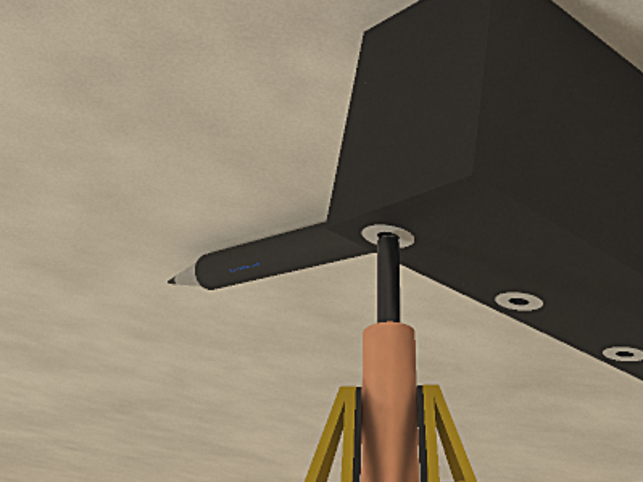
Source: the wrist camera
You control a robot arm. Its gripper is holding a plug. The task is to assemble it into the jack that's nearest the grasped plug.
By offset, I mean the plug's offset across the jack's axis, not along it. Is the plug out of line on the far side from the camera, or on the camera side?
On the camera side, 3 mm.
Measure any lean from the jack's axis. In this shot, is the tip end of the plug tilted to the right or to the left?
It's tilted to the left.
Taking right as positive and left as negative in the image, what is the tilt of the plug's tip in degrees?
-8°
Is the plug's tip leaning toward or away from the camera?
It's leaning away from the camera.
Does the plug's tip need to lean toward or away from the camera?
It needs to lean toward the camera.
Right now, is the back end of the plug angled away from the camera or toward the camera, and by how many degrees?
Toward the camera, 7 degrees
